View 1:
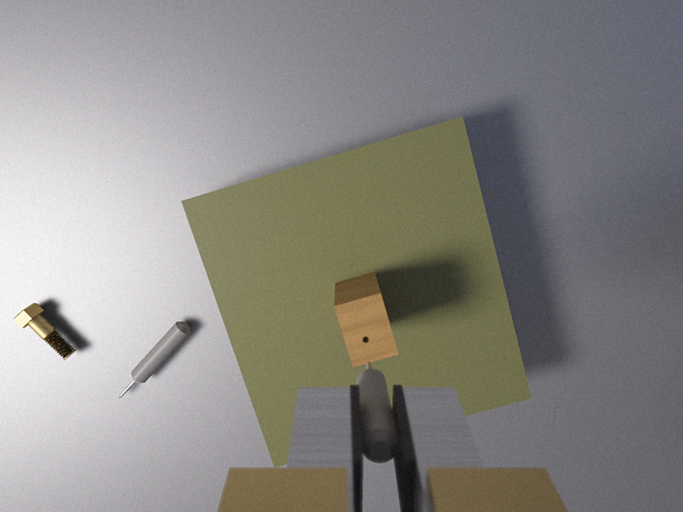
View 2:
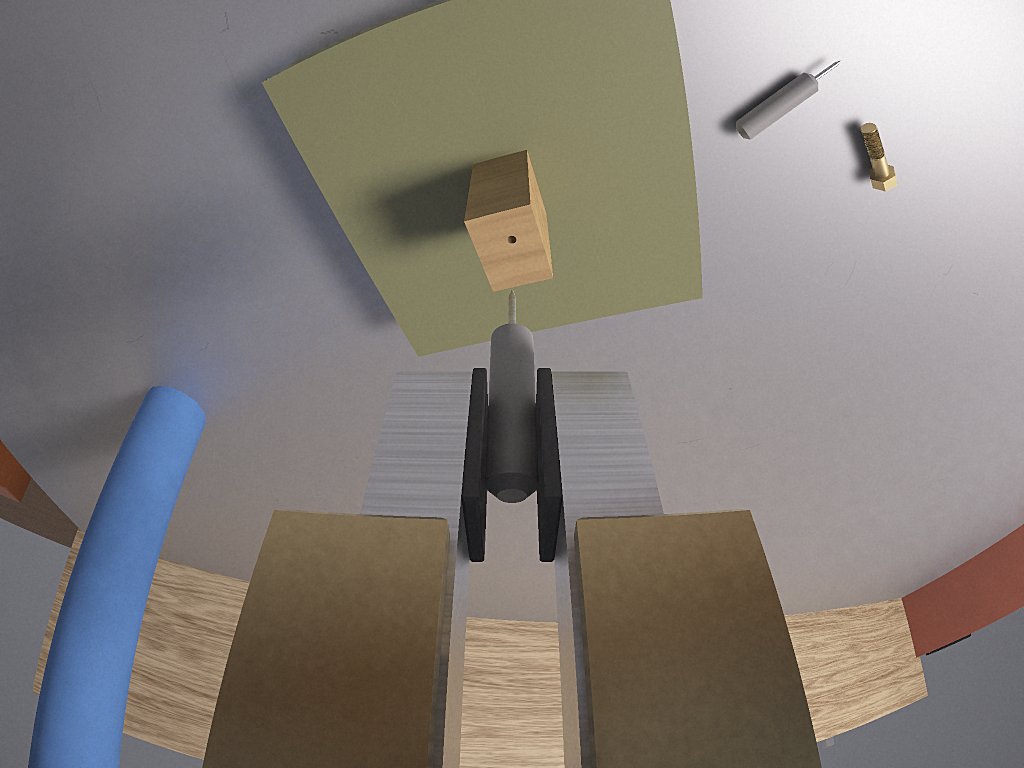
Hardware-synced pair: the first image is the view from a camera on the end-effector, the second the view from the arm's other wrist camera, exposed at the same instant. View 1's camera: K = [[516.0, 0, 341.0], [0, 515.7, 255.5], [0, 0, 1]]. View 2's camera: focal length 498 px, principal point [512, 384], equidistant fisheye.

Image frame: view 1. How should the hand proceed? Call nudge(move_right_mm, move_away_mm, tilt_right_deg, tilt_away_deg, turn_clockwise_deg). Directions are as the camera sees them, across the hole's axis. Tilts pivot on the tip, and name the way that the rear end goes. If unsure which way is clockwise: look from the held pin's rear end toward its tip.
nudge(0.1, 0.3, 0, 0, 0)

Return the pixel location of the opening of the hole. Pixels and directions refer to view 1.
[365, 339]

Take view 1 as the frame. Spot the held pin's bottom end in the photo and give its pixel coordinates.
[368, 361]

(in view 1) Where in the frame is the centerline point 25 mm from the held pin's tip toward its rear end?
[372, 394]

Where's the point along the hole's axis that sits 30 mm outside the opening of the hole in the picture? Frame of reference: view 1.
[369, 371]

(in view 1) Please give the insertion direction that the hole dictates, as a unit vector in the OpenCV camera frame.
[0.00, -0.18, 0.98]

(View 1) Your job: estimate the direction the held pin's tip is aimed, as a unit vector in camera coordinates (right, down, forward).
[0.00, -0.18, 0.98]

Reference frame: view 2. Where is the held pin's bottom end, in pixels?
[512, 290]

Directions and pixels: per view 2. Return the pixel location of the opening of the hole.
[511, 239]

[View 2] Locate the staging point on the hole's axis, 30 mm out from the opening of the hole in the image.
[511, 309]

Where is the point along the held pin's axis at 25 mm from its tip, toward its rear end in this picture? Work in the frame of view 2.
[512, 365]

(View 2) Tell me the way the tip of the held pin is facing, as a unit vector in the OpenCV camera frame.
[0.00, -0.75, 0.66]

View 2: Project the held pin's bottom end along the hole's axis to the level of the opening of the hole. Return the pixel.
[512, 240]

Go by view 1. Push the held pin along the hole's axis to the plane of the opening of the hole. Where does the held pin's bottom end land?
[365, 339]

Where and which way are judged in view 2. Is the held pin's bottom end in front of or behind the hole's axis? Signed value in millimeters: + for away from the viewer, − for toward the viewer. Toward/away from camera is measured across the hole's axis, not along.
0.3
